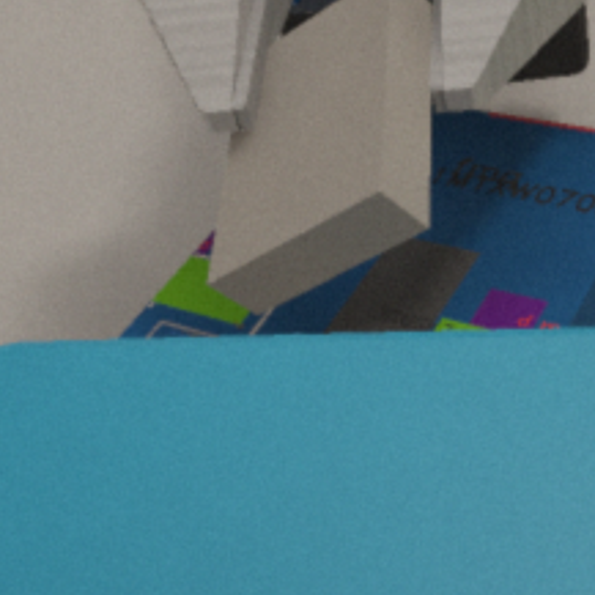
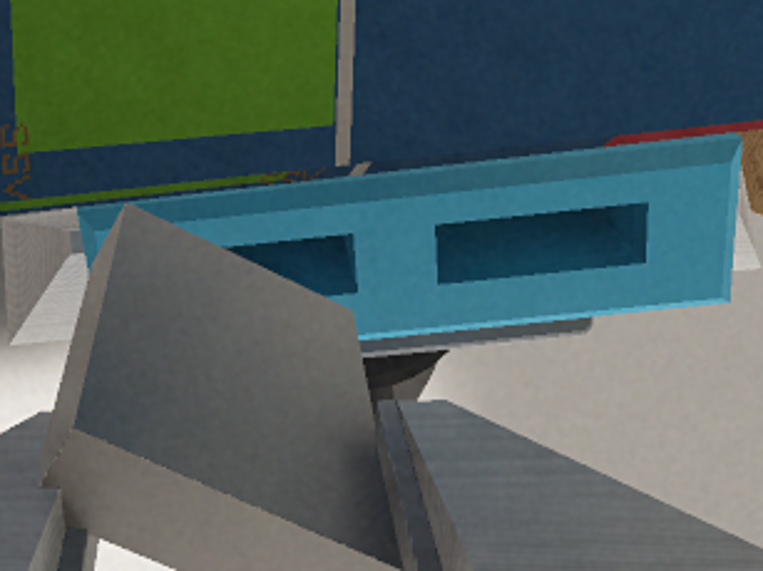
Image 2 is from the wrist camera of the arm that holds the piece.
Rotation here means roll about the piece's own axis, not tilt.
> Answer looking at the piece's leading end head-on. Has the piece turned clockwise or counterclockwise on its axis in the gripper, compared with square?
counterclockwise
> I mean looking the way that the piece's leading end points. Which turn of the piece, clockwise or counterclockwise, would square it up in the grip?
counterclockwise
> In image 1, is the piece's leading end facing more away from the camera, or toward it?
toward
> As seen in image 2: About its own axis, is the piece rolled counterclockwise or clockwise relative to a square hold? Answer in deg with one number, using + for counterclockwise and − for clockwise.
-30.0
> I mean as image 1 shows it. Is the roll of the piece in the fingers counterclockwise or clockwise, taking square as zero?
counterclockwise
